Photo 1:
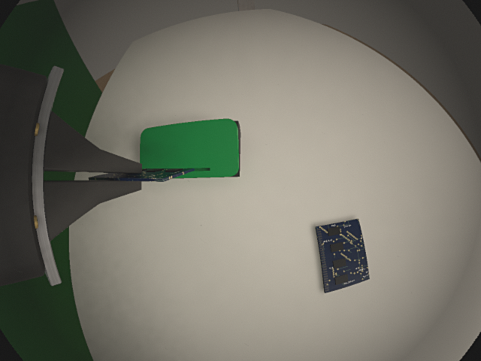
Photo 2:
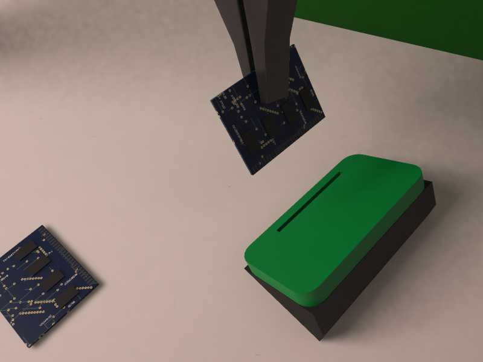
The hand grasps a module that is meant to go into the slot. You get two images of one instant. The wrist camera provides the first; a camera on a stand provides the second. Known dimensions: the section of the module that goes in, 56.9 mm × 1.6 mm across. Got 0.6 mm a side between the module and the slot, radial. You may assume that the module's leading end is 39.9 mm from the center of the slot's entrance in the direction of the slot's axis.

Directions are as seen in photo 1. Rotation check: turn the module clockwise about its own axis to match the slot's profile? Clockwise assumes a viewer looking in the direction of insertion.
no
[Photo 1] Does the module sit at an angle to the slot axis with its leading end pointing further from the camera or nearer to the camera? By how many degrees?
further, 0.7 degrees
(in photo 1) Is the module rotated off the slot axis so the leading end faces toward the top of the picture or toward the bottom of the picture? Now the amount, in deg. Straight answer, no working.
up, 7.1 degrees
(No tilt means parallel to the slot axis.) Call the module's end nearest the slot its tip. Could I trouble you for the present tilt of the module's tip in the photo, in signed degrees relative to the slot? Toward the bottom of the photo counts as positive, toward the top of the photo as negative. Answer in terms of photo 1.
-7.1°
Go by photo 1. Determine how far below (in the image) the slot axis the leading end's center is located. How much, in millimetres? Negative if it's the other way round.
-0.2
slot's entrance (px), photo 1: (180, 170)
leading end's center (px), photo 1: (158, 169)
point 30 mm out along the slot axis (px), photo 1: (165, 169)
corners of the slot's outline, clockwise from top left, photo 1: (155, 170), (209, 167), (210, 170), (155, 172)
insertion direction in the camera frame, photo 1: [0.08, -0.03, 1.00]
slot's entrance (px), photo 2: (311, 200)
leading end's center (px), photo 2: (290, 144)
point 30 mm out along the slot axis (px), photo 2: (295, 159)
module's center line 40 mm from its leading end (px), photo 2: (257, 78)
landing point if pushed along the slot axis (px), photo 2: (311, 200)
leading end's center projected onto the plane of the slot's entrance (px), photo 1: (180, 170)
